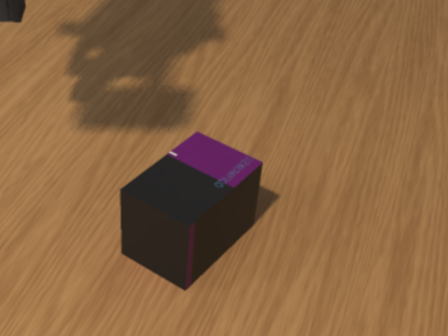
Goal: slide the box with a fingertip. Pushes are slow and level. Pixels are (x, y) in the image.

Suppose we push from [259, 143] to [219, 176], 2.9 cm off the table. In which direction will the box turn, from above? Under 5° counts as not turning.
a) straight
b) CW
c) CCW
a
